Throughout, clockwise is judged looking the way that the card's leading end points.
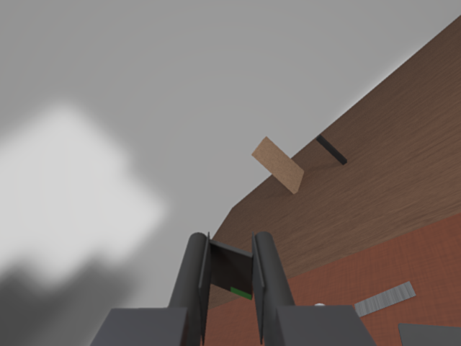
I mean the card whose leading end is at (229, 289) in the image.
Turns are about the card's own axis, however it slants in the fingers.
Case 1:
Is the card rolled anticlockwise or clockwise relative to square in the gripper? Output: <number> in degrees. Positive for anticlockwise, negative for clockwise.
-25
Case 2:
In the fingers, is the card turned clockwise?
yes
